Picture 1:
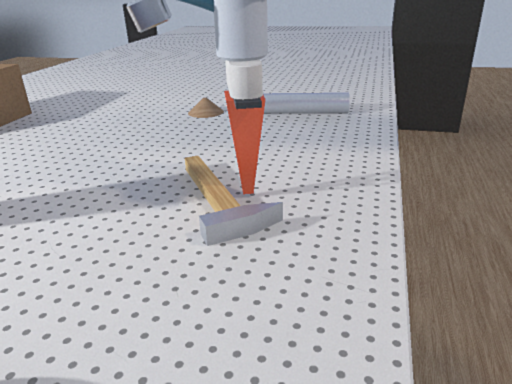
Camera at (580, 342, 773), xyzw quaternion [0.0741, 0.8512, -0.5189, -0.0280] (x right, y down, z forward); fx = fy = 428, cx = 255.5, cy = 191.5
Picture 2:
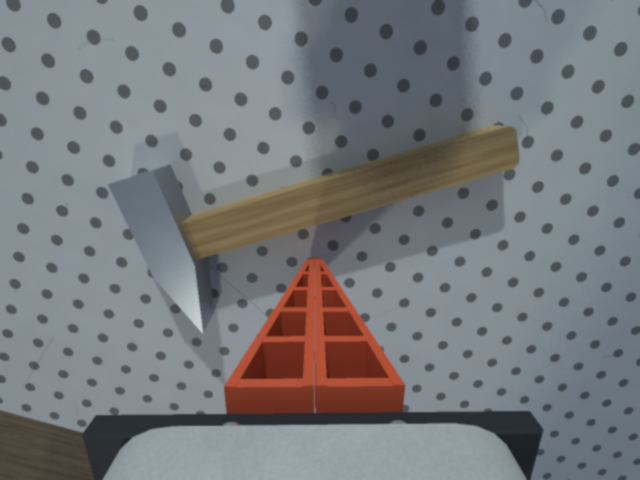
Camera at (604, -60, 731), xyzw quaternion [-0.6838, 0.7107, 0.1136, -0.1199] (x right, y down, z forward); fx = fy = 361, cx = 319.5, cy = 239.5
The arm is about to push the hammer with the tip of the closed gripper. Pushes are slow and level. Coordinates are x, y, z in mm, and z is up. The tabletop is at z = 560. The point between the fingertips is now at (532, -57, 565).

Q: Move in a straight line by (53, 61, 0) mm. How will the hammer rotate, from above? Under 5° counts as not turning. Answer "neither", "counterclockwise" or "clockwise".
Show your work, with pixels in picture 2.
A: The push goes from (314, 267) to (175, 165).
In picture 2, it goes mostly left.
The center of mass is at (189, 233). Projected to the push's height, it's at (193, 230).
The push's line passes above the center of mass.
Pushing left, above the center of mass, turns it counterclockwise.
Answer: counterclockwise

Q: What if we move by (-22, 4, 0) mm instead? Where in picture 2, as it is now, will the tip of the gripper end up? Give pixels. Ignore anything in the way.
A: (308, 306)

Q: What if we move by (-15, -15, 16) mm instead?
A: (347, 309)
